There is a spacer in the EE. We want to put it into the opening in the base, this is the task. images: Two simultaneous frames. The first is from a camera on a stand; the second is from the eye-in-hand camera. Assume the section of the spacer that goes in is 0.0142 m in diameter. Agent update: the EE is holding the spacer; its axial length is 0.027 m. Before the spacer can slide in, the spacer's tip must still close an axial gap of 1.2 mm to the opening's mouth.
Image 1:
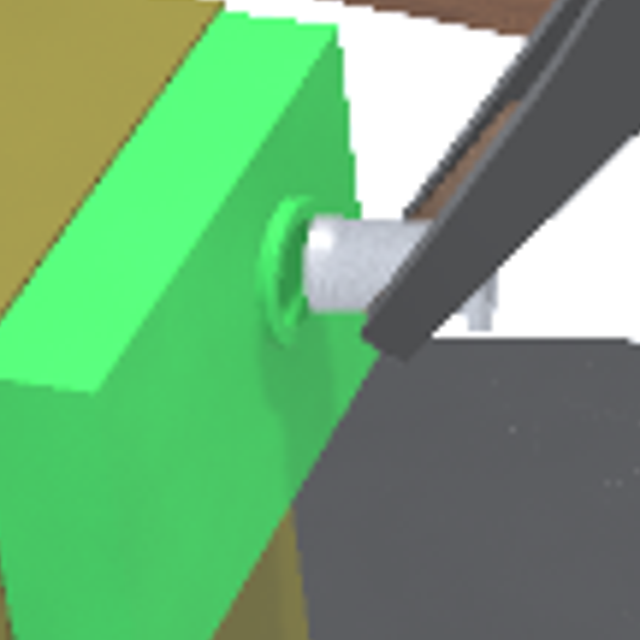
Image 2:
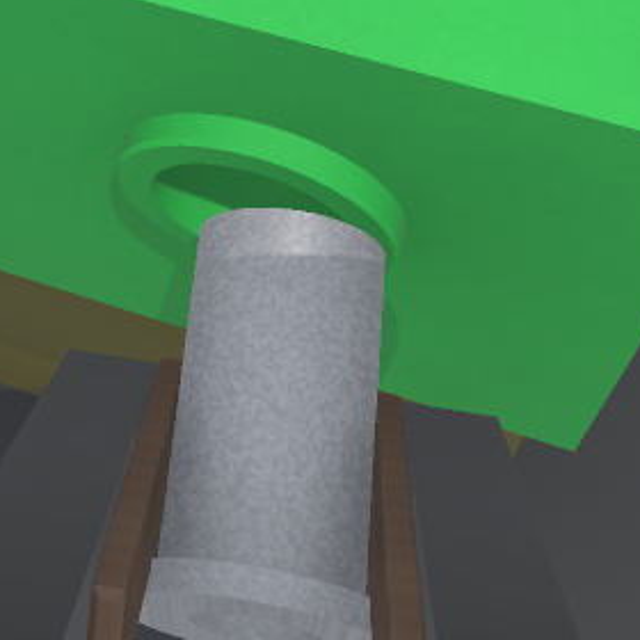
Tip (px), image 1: (315, 263)
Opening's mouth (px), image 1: (300, 273)
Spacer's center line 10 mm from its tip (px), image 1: (380, 266)
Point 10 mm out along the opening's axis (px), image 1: (362, 282)
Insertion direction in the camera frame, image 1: [-0.95, -0.13, 0.27]
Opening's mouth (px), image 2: (252, 217)
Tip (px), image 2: (291, 246)
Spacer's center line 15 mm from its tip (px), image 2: (272, 448)
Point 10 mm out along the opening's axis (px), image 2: (218, 341)
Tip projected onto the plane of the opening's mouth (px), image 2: (295, 231)
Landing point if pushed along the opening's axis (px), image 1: (308, 262)
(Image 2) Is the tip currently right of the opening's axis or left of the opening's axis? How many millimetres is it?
3 mm right
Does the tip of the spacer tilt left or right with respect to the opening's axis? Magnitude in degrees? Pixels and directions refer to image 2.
9° left
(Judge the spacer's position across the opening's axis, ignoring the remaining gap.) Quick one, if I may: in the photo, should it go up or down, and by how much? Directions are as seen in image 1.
Down, 2 mm
